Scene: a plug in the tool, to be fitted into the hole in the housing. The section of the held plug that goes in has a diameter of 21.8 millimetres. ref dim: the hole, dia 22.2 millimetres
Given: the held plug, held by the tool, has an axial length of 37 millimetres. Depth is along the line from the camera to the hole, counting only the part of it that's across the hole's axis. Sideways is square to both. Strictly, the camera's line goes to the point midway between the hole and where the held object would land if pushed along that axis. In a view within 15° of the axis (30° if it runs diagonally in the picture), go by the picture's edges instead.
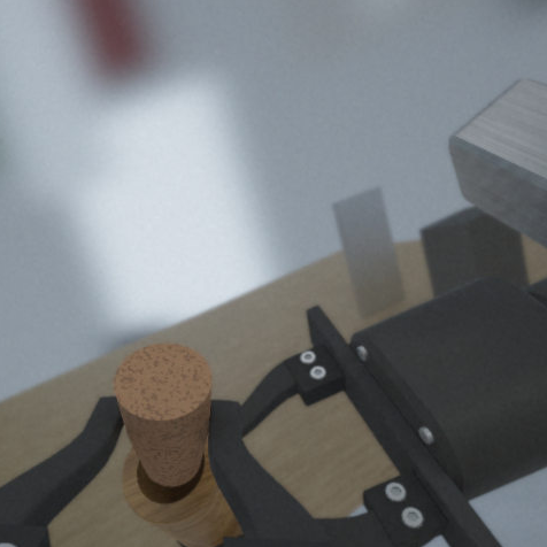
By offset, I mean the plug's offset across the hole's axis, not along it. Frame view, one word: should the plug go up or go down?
down
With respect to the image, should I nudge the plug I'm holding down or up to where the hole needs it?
down
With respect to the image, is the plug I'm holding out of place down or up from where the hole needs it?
up
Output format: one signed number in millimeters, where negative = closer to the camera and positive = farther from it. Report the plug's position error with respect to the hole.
-1.4
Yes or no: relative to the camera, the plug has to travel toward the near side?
No
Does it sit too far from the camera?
No.
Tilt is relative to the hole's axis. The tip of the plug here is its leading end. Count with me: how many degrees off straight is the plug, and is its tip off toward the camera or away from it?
10 degrees, away from the camera.
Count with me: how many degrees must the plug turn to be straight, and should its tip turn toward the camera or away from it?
10 degrees, toward the camera.
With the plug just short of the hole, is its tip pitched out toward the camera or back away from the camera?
Back away from the camera
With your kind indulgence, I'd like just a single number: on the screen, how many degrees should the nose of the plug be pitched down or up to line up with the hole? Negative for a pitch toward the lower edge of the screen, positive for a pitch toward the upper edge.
+19°
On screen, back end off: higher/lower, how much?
Higher, 19°
